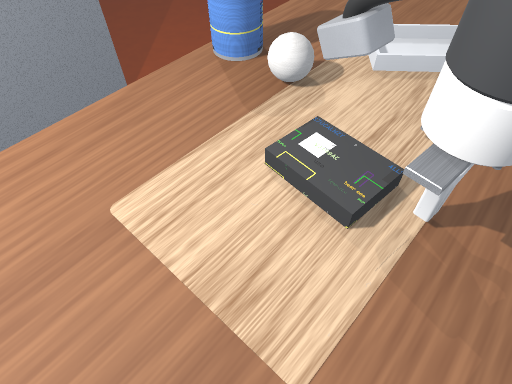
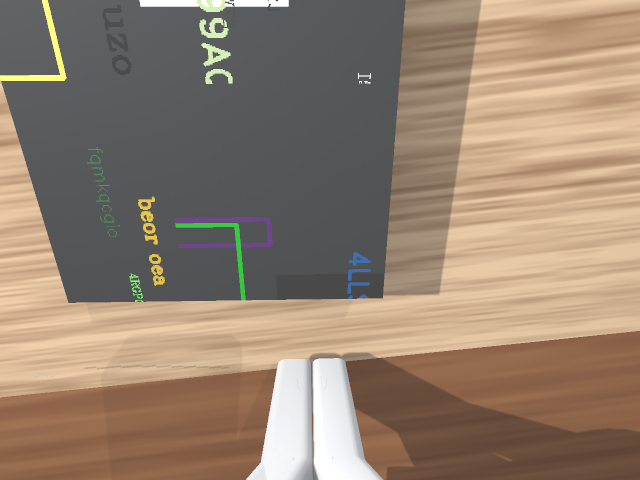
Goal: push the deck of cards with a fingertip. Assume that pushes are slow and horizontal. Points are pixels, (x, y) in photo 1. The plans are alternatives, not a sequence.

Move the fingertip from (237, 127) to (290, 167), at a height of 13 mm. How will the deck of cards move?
It slides, and turns counterclockwise by about 15° (seen from above).

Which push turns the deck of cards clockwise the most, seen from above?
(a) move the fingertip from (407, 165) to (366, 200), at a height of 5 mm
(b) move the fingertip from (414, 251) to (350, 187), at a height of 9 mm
(a)

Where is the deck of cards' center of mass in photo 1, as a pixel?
(331, 166)

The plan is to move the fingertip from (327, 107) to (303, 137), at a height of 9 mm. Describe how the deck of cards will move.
It slides, and turns counterclockwise by about 20° (seen from above).

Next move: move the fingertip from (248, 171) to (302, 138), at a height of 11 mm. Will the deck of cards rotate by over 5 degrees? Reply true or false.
true

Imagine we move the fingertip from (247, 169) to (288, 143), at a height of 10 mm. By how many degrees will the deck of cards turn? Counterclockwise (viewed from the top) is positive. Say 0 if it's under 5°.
-27

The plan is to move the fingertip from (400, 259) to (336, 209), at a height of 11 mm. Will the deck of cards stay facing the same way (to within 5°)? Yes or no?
No

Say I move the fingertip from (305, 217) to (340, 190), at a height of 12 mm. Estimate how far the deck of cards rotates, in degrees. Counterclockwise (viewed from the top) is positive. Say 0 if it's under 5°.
18
